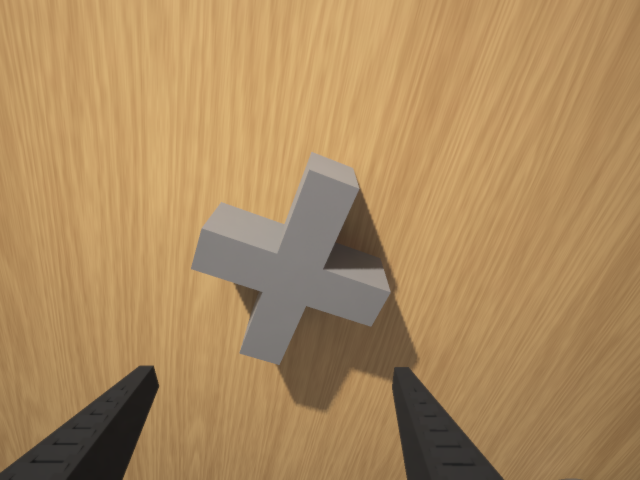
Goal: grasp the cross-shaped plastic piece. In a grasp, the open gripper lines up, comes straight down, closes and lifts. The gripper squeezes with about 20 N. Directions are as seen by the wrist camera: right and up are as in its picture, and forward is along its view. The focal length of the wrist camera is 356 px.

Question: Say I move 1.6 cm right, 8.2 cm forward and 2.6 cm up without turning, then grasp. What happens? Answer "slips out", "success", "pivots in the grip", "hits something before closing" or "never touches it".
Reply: hits something before closing
